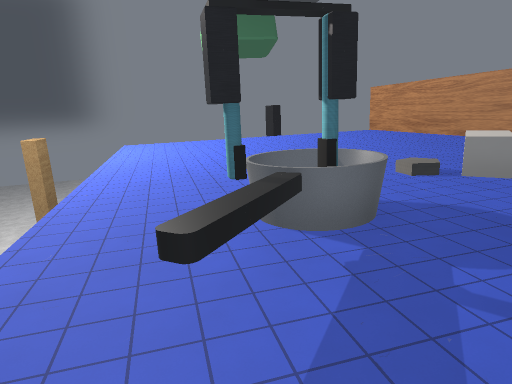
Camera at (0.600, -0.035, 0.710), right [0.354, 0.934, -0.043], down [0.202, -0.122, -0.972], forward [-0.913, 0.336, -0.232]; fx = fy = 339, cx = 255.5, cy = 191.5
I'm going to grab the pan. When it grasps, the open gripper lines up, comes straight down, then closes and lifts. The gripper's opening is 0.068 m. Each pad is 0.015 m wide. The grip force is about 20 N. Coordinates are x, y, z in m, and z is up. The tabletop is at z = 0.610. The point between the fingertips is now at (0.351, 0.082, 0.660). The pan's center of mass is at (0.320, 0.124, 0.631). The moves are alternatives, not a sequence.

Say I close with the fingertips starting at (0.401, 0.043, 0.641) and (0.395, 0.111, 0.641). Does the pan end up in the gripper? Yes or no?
No

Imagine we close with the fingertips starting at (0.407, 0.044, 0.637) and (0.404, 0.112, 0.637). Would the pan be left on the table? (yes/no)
yes
